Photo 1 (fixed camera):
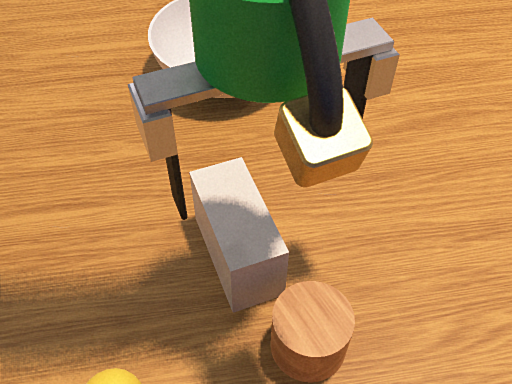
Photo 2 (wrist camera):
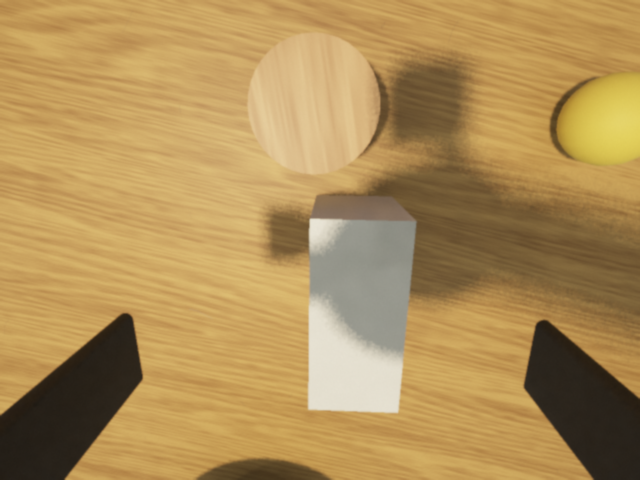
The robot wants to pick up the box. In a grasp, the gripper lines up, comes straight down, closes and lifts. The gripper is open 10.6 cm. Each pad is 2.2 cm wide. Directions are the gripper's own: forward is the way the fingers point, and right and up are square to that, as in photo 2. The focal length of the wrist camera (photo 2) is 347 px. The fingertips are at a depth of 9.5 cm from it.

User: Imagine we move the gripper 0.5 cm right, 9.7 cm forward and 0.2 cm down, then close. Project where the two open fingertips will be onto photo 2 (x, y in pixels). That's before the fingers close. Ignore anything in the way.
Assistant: [243, 248] and [438, 250]

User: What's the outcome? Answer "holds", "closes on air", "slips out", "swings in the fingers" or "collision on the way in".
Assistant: holds
